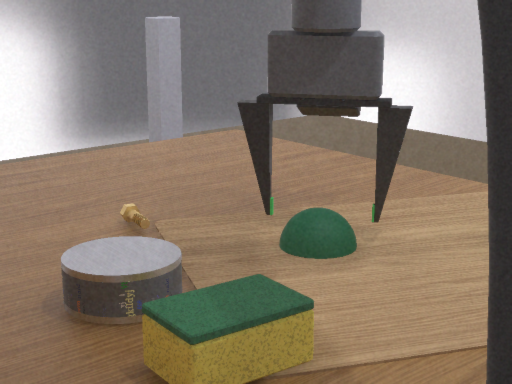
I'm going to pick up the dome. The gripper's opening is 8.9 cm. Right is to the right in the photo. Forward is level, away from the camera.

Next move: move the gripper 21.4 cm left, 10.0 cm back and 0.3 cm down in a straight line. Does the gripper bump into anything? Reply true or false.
true
